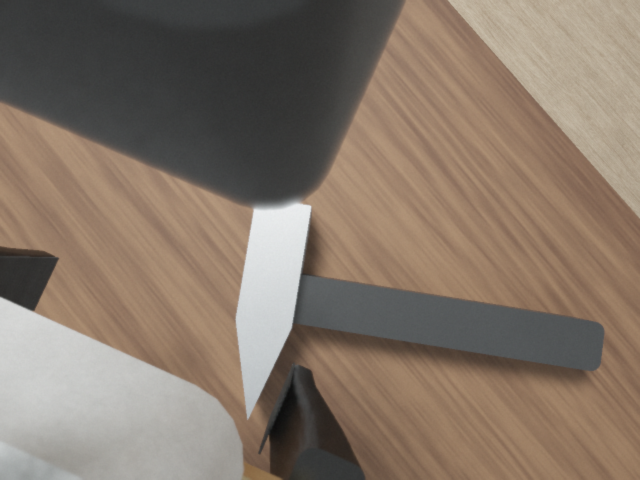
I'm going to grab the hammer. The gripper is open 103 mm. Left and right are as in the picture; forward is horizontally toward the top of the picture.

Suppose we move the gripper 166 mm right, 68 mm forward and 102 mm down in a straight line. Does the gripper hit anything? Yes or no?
Yes
